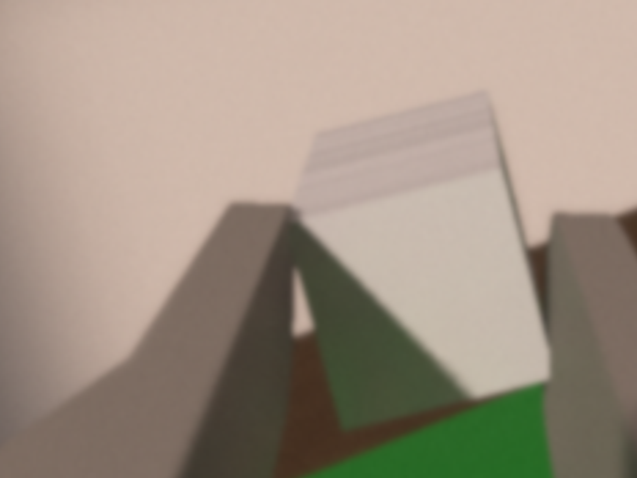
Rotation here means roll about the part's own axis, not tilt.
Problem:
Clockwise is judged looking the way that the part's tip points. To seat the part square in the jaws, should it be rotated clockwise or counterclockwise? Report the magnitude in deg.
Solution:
16.5° clockwise

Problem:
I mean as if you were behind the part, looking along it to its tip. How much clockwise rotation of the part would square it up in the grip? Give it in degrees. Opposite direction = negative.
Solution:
16.5

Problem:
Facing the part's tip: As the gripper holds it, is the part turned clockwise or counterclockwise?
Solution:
clockwise

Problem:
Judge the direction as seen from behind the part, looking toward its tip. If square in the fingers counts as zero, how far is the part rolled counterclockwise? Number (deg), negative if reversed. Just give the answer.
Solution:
16.5
